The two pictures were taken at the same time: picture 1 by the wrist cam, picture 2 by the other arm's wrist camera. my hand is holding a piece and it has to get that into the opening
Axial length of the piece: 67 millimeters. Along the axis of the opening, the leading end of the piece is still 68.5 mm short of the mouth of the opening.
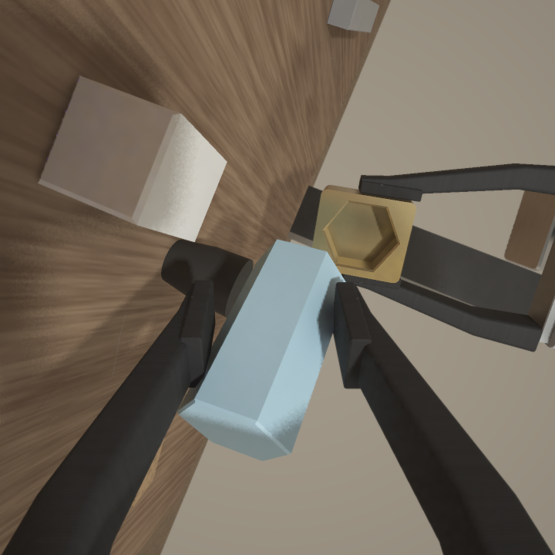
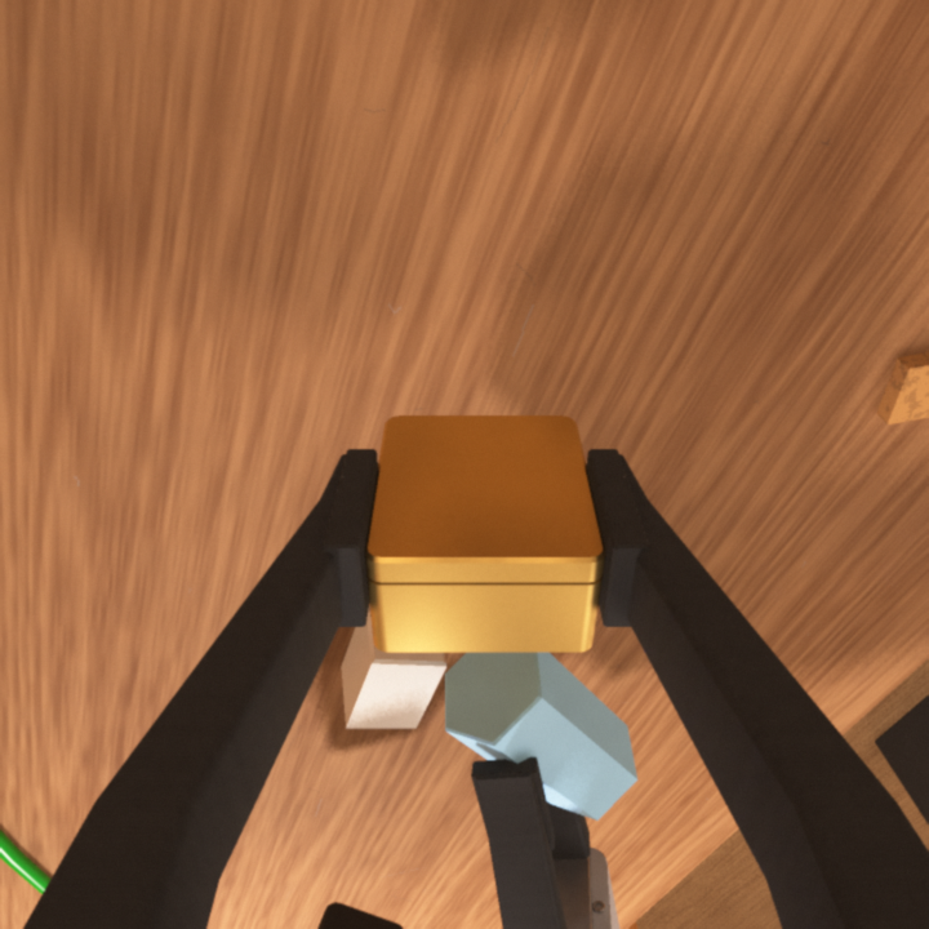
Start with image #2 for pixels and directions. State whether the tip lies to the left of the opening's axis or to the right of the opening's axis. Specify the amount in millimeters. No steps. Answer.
Right, 3 mm
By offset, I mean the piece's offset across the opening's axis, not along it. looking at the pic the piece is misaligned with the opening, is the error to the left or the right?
to the right
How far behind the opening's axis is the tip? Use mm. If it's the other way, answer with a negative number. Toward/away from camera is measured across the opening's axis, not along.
+23
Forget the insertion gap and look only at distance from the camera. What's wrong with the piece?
Too far from the camera.
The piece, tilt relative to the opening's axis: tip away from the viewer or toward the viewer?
Toward
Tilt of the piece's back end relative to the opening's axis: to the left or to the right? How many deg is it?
Right, 33°
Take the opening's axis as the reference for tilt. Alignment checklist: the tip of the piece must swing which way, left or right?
right
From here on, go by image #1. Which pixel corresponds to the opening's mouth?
x=360, y=237
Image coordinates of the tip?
x=301, y=273
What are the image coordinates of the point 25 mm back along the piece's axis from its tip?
x=279, y=323
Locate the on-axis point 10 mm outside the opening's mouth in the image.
x=360, y=241
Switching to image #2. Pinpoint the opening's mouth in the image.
x=481, y=565
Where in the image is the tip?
x=489, y=684
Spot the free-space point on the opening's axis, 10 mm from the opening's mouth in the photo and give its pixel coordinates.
x=480, y=598
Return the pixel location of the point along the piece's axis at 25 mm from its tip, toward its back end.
x=531, y=717
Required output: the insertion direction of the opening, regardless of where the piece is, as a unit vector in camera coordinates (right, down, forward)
[0.00, -0.82, -0.58]
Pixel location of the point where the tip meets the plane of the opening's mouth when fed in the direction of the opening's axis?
x=494, y=502
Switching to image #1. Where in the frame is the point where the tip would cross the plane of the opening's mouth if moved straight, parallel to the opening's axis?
x=317, y=236
